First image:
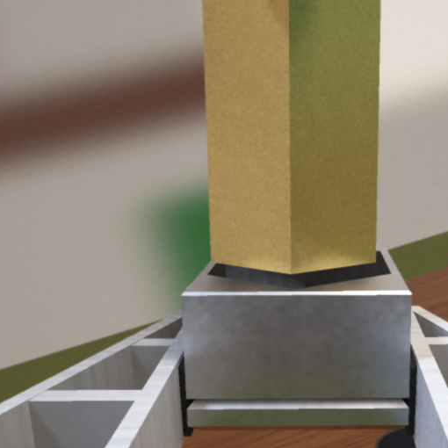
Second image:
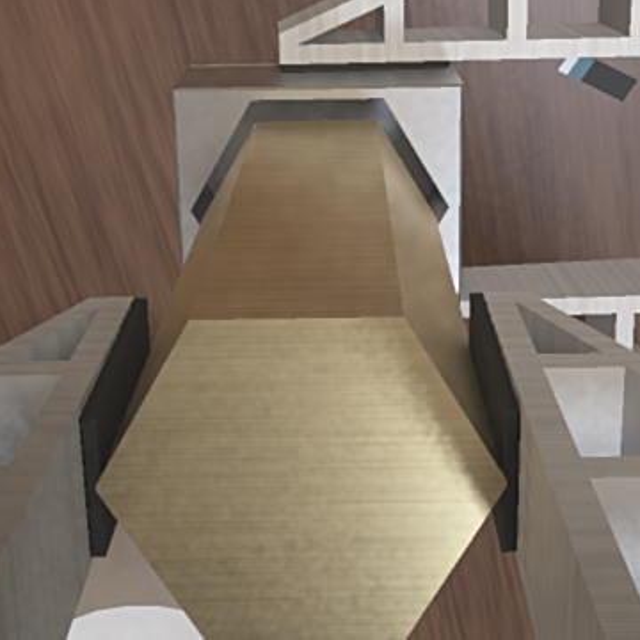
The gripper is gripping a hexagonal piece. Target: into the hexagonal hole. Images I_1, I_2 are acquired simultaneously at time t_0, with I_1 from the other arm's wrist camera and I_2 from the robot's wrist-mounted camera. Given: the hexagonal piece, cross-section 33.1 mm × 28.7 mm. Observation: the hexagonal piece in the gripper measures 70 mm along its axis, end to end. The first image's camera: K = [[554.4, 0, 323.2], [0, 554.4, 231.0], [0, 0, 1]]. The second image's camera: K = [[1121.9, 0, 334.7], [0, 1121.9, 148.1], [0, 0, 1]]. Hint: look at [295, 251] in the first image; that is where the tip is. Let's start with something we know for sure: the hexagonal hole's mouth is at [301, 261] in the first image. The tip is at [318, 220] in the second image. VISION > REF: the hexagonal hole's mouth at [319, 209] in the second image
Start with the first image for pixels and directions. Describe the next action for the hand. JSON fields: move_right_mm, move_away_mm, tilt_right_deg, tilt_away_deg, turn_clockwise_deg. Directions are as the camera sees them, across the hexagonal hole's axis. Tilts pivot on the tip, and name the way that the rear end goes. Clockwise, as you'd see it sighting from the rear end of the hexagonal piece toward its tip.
{"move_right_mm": 1.0, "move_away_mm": -0.2, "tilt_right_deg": 0, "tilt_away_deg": 0, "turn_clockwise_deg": 0}
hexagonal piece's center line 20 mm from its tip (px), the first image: [295, 144]
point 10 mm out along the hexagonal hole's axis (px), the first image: [300, 209]
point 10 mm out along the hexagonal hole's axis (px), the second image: [318, 231]
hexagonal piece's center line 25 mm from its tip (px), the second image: [314, 283]
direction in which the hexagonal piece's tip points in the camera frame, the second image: [0.01, -0.24, 0.97]
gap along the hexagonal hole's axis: 2 mm
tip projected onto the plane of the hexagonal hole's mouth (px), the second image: [318, 215]
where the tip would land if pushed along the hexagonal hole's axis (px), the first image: [295, 261]
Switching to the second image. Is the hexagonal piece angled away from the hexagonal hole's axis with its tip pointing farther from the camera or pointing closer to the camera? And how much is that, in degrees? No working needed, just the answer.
0.4 deg farther
